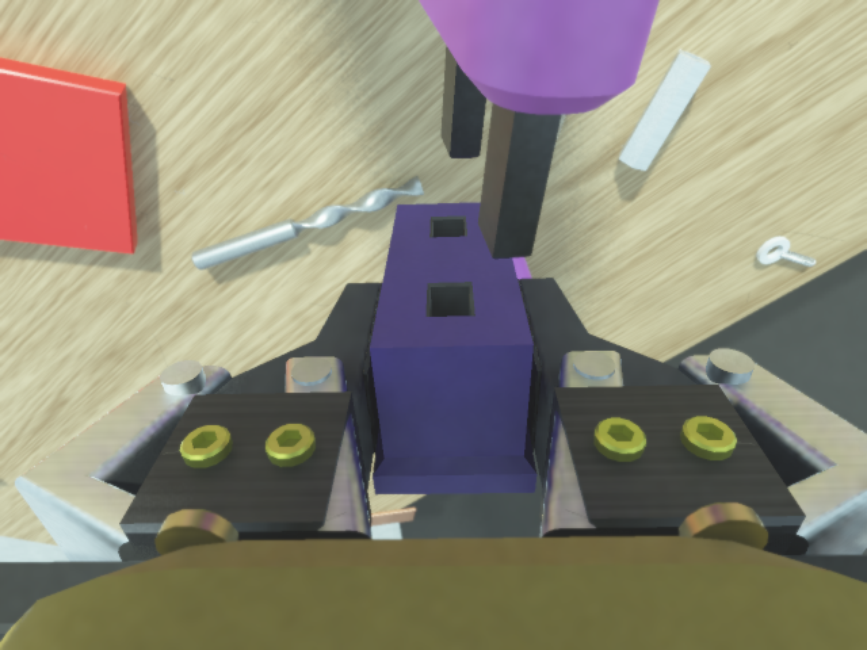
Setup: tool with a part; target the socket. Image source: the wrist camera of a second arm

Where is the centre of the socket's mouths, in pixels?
(449, 257)

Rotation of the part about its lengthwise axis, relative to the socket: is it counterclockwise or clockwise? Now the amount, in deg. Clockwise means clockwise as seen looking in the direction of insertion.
Counterclockwise, 11 degrees

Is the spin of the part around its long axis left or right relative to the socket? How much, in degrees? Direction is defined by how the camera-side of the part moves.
Right, 11 degrees

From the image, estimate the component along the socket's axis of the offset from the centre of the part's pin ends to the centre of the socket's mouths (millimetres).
12 mm

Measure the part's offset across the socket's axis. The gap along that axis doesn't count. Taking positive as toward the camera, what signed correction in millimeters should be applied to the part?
-6 mm

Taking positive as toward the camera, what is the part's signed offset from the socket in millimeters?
+6 mm

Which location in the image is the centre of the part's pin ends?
(478, 190)

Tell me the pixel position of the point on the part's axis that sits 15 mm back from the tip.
(494, 53)

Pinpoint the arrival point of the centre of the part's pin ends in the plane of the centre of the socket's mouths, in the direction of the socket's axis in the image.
(477, 276)

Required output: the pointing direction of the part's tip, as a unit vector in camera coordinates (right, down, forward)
[-0.05, 0.73, 0.68]

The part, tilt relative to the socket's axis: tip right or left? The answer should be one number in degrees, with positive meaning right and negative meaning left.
-5

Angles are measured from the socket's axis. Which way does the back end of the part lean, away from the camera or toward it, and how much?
Toward the camera, 9 degrees.

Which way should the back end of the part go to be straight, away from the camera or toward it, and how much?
Away from the camera, 9 degrees.

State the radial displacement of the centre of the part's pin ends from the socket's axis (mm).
7 mm
